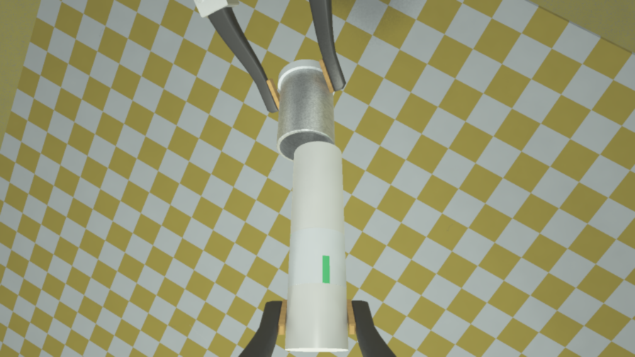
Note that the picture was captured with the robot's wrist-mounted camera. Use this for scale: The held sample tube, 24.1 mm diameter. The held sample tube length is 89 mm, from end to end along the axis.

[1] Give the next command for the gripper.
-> Shift the held sample tube 6.2 mm left. Then slide it straight in.
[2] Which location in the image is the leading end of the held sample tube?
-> x=317, y=153
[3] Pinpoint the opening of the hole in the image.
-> x=305, y=148
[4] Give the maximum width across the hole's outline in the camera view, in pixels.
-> 52 px
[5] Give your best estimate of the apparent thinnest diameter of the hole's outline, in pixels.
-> 30 px
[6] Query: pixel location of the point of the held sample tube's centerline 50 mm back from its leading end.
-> x=317, y=249
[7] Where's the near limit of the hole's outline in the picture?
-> x=305, y=132
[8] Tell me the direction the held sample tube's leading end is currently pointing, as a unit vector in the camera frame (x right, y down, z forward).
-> [0.01, -0.87, 0.49]
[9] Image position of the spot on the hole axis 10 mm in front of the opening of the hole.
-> x=305, y=164
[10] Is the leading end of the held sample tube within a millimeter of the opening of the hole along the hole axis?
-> No
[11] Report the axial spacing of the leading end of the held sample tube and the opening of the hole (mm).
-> 2.9 mm
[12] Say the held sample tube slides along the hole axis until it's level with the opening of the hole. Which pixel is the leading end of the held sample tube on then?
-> x=317, y=149
